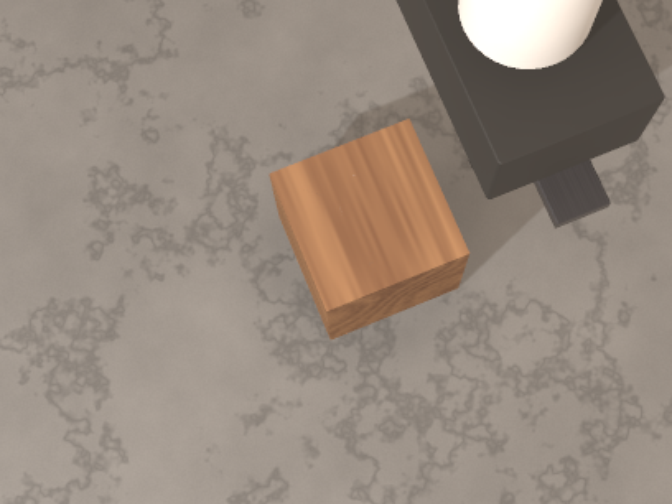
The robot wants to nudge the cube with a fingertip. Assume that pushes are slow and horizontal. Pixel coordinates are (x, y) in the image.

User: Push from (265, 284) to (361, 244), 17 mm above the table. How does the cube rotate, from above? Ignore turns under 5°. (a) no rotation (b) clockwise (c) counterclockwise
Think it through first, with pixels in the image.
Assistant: In the image, it goes mostly right.
The center of mass is at (368, 233). Projected to the push's height, it's at (368, 242).
The push's line passes through the center of mass.
Pushing right, through the center of mass, slides it with almost no turn.
Answer: a
